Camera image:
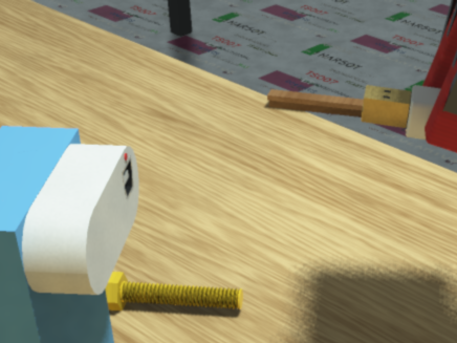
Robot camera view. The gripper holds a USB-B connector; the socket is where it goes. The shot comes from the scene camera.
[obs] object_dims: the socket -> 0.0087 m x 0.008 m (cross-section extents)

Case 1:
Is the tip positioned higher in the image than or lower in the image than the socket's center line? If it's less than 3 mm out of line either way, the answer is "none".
Higher
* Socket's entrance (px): (128, 178)
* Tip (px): (363, 104)
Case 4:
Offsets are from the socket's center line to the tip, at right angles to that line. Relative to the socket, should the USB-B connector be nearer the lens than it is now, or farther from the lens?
Farther
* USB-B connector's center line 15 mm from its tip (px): (420, 112)
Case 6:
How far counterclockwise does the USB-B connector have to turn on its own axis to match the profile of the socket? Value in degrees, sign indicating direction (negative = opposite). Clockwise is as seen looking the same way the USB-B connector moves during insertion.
-1
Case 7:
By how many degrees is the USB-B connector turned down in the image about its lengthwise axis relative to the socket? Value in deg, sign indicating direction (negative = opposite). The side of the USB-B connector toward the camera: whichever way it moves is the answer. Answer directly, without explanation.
1
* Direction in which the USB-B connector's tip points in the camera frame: [-0.99, -0.14, 0.01]
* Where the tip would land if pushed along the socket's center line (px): (116, 95)
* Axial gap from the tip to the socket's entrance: 64 mm
